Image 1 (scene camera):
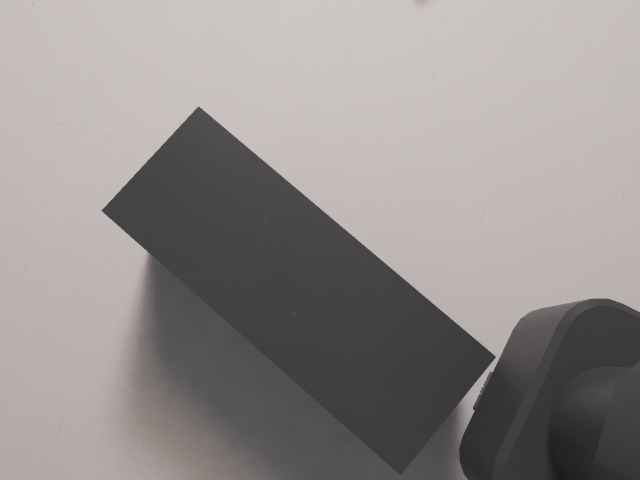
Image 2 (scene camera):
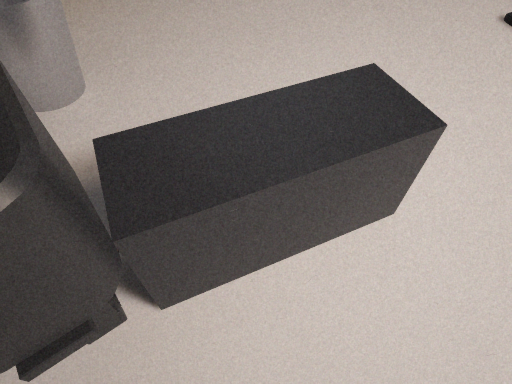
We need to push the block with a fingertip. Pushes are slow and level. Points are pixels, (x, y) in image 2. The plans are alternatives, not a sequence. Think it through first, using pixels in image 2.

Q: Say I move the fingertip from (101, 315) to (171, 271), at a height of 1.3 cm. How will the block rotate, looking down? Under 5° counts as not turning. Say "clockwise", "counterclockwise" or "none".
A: Center of mass: (270, 183)
The line of the push goes through the center of mass.
That leaves almost no lever to turn it.
Answer: none

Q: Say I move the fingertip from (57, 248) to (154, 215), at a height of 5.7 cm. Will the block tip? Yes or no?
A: Center of mass: (270, 183)
The push is 5.7 cm up, and the edge of the base is 8.7 cm past the center of mass.
Tipping takes table friction over about 1.5, and most tables have less.
Answer: No
